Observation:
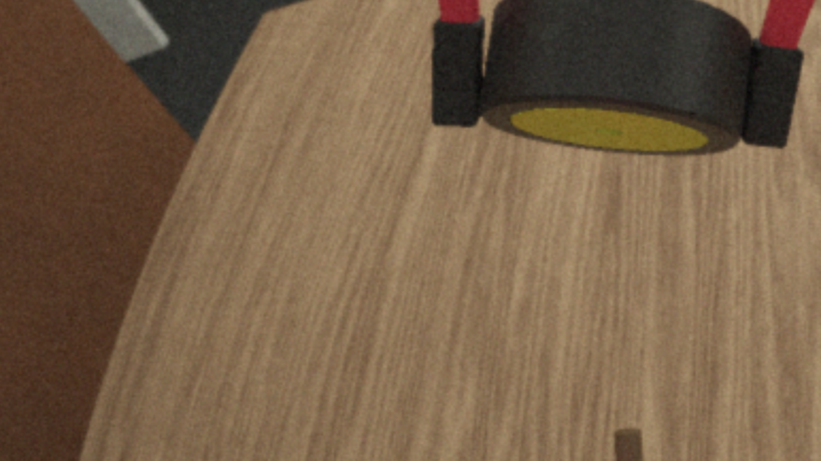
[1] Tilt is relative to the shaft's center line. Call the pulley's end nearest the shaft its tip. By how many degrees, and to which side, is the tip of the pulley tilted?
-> 9° to the left
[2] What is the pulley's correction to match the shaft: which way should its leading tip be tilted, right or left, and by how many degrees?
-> Right, 9 degrees
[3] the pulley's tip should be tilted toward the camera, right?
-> no
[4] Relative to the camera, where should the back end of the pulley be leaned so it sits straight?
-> Toward the camera
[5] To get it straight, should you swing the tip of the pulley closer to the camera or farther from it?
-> farther
